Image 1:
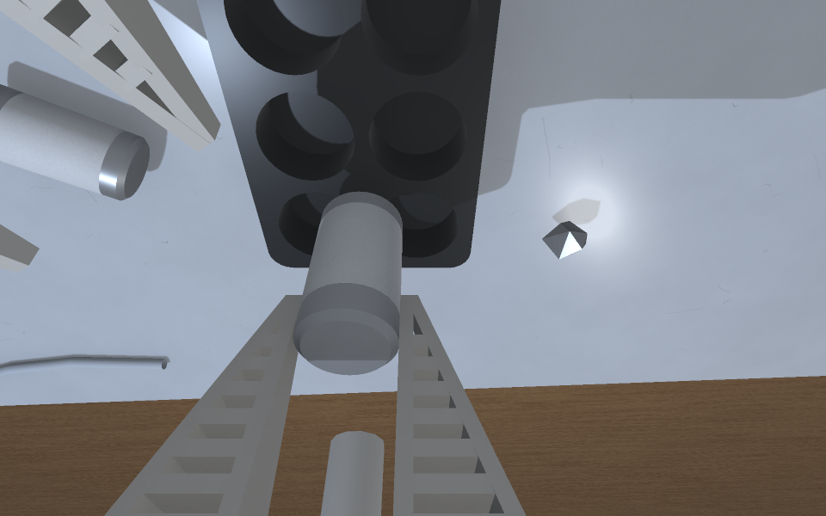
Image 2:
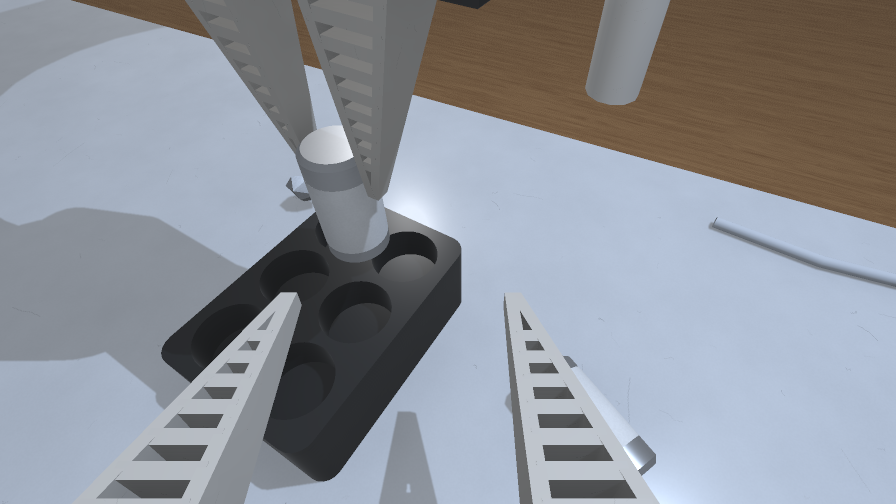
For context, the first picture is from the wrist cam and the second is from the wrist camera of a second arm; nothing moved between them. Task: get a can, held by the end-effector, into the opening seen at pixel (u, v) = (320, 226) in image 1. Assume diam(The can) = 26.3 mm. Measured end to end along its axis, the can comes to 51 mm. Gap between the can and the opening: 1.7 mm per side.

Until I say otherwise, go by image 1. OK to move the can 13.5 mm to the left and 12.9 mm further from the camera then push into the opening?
Yes. It's already straight, so go ahead.
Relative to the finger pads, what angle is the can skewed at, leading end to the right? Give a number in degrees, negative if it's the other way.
0
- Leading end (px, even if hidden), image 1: (362, 221)
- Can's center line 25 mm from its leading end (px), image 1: (355, 275)
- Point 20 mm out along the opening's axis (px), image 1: (311, 265)
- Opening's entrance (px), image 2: (404, 255)
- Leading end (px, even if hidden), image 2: (360, 242)
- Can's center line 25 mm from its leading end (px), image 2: (348, 199)
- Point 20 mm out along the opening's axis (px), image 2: (399, 224)
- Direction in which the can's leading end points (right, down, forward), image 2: [0.01, 0.63, 0.77]
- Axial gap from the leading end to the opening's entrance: 8.5 mm
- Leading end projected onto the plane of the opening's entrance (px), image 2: (363, 254)
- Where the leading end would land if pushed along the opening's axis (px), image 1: (364, 206)
